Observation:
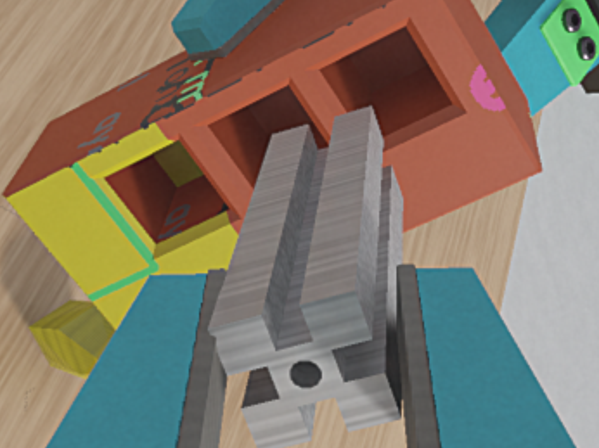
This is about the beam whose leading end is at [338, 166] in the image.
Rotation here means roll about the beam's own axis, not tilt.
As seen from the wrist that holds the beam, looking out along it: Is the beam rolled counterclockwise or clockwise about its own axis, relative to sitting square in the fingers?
counterclockwise
